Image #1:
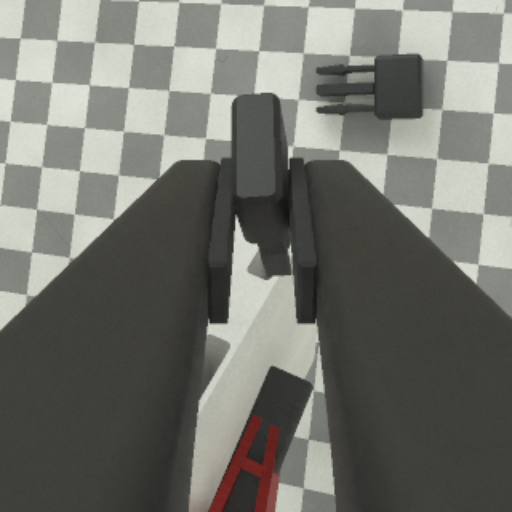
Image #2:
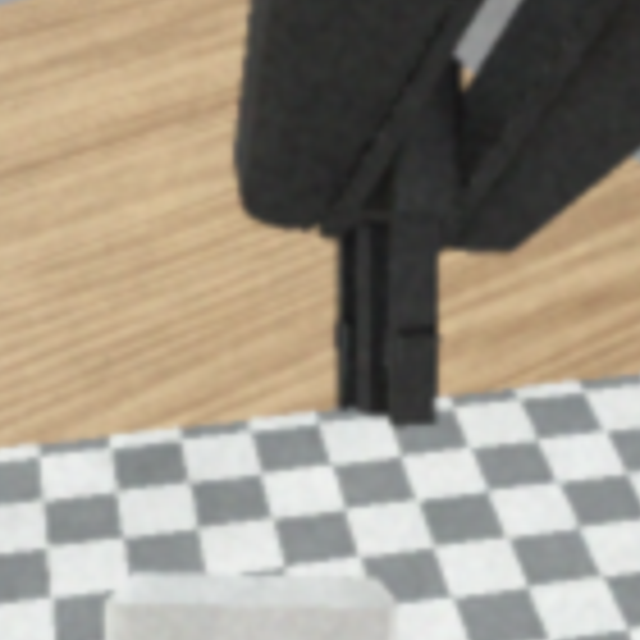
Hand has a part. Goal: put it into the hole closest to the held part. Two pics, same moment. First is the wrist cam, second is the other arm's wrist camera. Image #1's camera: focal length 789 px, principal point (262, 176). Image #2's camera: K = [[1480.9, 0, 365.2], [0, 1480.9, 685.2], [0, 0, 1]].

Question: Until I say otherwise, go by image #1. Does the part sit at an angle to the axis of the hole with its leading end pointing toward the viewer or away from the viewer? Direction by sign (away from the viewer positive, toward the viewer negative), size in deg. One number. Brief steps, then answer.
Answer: Leading end at (278, 239)
30 mm back along its center line: (258, 157)
If it were straight, that would be at (281, 125)
The difference has a component of 28.8 px toward the viewer
At about 4.46 px/mm, that's 28.8 / 4.46 = 6.5 mm
Its rear end leans asin(6.5 / 30) = 13° that way, so its leading end points away from the viewer
Answer: 13

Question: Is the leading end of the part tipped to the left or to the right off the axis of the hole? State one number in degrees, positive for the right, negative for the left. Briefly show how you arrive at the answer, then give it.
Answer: Leading end at (278, 239)
30 mm back along its center line: (258, 157)
If it were straight, that would be at (281, 125)
The difference has a component of 21.4 px to the left
At about 6.3 px/mm, that's 21.4 / 6.3 = 3.4 mm
Its rear end leans asin(3.4 / 30) = 7° that way, so its leading end points to the right
Answer: 7

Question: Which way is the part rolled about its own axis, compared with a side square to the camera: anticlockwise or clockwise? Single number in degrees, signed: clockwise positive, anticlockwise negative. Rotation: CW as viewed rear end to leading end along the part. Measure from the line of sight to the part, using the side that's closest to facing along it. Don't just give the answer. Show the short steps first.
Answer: Across its leading end, its midline runs from (265, 240) to (290, 239)
Square to the camera, that would run from (266, 242) to (290, 237)
So it's rolled about 11° clockwise
Answer: 11

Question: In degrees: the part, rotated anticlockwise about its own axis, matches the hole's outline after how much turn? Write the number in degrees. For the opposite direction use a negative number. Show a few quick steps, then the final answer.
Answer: Across its leading end, its midline runs from (265, 240) to (290, 239)
Matched to the hole, that would run from (267, 235) to (289, 244)
So it's rolled about 26° anticlockwise
Answer: -26

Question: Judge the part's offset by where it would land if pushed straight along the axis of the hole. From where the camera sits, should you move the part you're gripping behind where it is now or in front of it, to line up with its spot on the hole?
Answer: Behind

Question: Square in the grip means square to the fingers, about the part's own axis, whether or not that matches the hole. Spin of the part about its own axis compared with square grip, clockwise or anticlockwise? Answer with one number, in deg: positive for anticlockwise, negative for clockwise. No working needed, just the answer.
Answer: 1
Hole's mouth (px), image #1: (275, 246)
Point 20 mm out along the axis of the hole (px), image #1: (276, 184)
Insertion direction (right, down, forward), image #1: [0.00, 0.68, 0.74]
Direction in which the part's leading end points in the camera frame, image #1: [0.12, 0.50, 0.86]
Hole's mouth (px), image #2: (336, 576)
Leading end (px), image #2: (384, 416)
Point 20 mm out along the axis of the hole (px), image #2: (340, 393)
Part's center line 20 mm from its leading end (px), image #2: (385, 212)
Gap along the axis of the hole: 16.6 mm
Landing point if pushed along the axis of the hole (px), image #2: (381, 577)
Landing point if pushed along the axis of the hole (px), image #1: (277, 290)

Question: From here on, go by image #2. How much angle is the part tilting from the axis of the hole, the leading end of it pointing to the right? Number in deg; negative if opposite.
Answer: 1

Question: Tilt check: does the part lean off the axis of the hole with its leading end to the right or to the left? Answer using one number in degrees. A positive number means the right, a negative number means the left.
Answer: 1
